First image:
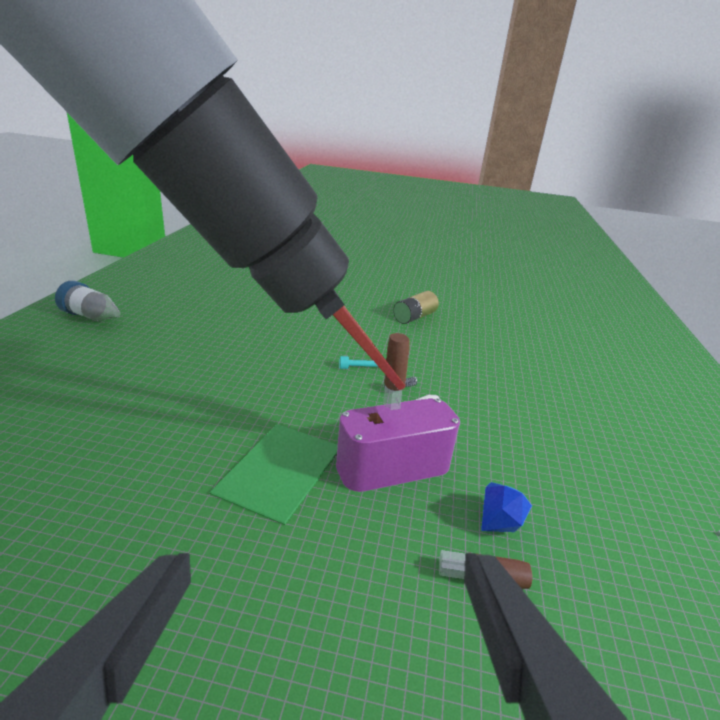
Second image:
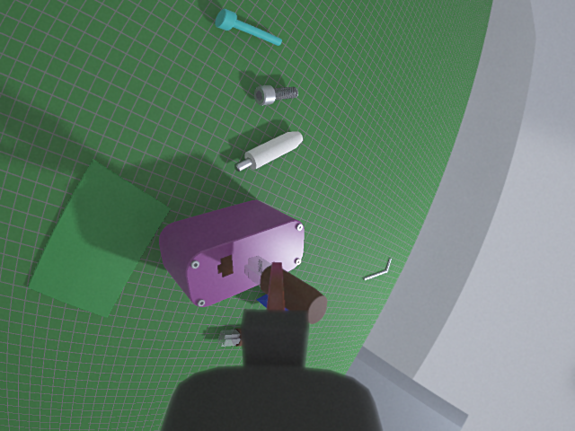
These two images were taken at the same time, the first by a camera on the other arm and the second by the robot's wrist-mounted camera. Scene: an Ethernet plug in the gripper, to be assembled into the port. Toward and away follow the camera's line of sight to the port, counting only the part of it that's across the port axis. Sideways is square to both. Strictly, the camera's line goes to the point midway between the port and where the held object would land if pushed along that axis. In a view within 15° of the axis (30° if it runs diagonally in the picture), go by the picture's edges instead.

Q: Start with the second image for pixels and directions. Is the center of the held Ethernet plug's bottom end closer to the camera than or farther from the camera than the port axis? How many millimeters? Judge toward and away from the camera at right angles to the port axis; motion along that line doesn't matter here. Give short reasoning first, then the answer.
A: The second image: tip at x=252, y=266, port at x=227, y=266
The first image: tip at x=392, y=405, port at x=376, y=418
Let g be the gap along the axis, d the offset away from the second image's camera, and s the offset downward in the second image
s ≈ -8.6 mm
In the second image it looks 10.5 mm out along the axis: 0.67 g + 0.74 d + 0.03 s = 10.5
In the first image it looks 9.9 mm out along the axis: 0.81 g - 0.26 d - 0.53 s = 9.9
Solving: g = 8.7 mm, d = 6.6 mm
Answer: farther, 6.6 mm
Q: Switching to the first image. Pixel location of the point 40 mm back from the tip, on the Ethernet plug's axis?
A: x=398, y=350
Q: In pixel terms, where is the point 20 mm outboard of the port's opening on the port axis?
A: x=379, y=393
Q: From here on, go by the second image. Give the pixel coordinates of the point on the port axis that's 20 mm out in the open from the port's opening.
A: x=247, y=284
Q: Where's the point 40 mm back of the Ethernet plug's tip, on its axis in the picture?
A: x=303, y=301
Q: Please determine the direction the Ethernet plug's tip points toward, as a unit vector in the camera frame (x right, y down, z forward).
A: [-0.63, -0.27, 0.73]
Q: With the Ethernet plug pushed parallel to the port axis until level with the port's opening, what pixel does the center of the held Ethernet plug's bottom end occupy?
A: x=243, y=259
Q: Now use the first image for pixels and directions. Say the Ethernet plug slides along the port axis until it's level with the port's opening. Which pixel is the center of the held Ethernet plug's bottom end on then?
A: x=390, y=415
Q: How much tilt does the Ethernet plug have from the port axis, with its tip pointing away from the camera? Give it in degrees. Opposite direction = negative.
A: -3
